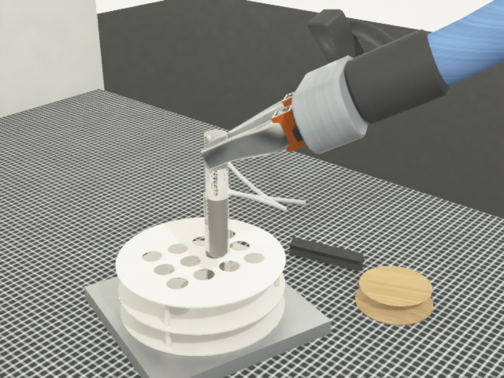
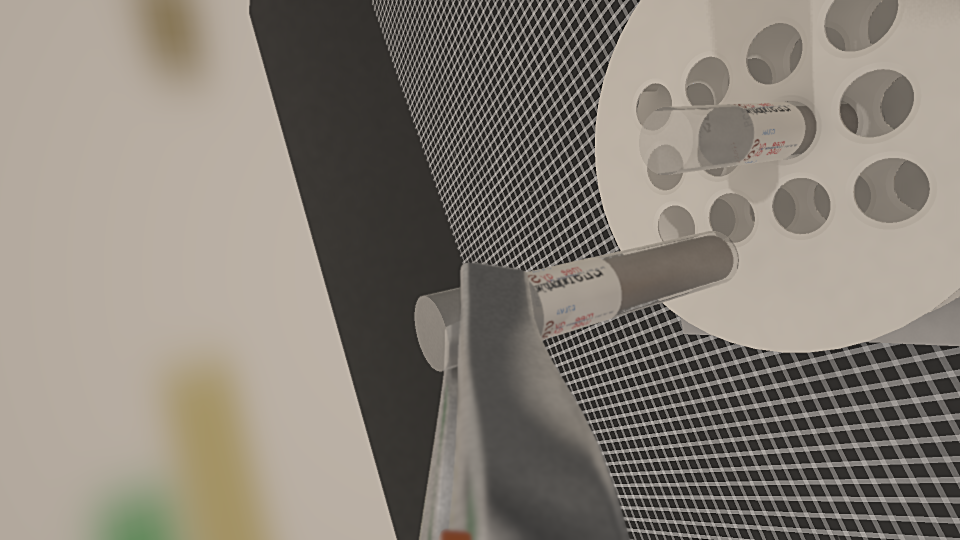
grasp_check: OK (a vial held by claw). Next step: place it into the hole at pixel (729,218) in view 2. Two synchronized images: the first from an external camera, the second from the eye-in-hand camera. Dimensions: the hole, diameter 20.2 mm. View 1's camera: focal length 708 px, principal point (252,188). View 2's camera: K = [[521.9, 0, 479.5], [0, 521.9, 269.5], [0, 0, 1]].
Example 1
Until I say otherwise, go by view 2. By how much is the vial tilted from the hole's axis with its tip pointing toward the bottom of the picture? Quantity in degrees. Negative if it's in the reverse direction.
0.0
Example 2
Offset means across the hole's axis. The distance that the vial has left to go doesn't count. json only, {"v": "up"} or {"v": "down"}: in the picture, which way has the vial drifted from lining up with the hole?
{"v": "down"}
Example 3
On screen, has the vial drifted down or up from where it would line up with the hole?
Down
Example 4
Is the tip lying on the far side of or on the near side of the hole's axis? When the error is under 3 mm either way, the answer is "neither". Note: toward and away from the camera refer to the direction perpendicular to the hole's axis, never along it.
Near side
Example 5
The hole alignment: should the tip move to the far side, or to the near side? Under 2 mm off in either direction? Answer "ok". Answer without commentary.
Far side
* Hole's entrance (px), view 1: (203,273)
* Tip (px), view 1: (218,252)
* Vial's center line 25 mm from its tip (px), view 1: (218,228)
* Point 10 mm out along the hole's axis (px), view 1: (203,264)
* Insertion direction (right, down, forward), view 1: [0.00, 0.90, 0.44]
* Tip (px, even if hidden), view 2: (715,257)
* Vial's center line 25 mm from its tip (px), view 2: (668,269)
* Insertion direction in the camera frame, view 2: [0.85, -0.18, 0.49]
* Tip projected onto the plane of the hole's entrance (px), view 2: (757,245)
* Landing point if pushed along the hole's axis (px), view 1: (219,276)
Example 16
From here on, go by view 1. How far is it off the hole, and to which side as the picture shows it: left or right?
14.3 mm to the right
